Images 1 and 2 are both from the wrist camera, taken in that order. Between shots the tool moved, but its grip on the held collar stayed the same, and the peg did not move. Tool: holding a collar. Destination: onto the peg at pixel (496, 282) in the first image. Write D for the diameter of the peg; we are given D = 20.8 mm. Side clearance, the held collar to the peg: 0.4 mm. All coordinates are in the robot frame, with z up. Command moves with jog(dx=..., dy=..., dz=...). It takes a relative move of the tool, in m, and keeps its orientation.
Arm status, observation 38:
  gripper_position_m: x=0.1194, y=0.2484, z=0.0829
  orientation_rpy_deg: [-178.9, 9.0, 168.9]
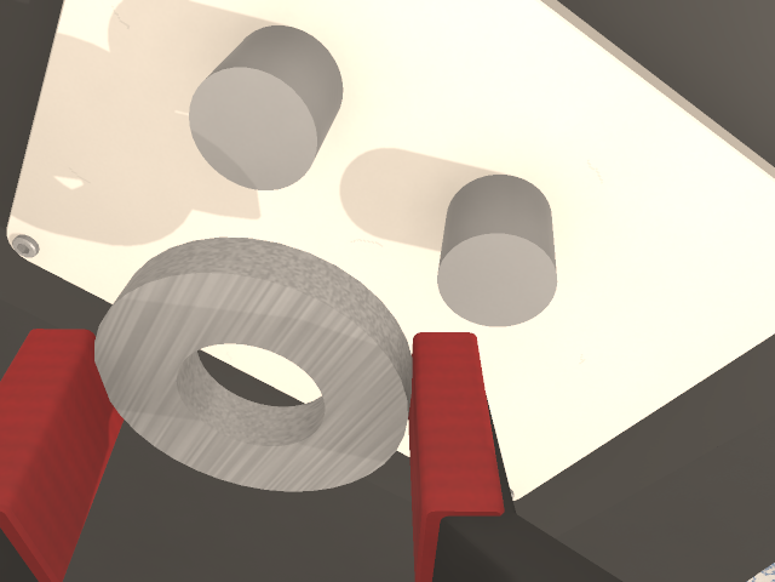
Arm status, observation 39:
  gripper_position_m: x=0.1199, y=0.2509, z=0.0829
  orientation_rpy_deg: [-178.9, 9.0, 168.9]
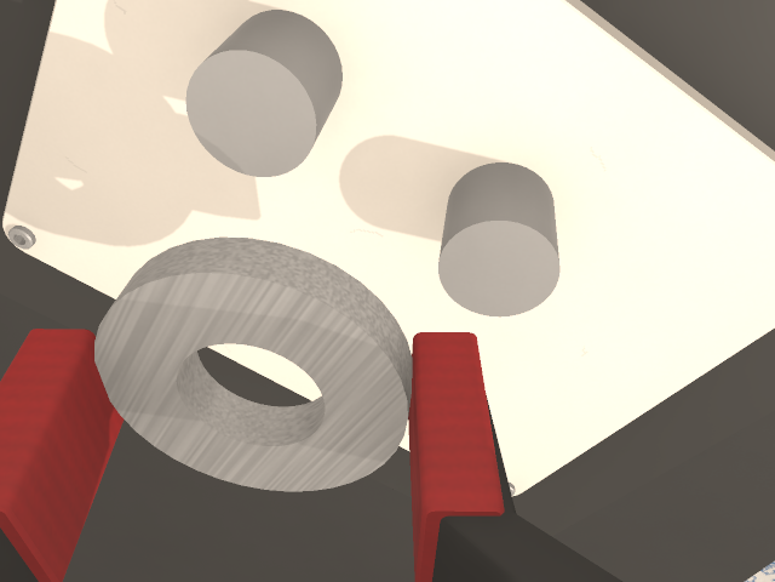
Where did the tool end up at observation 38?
x=0.1194, y=0.2484, z=0.0829
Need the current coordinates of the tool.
x=0.1199, y=0.2509, z=0.0829
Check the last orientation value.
[-178.9, 9.0, 168.9]
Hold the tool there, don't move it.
jog(dx=0.0000, dy=0.0000, dz=0.0000)
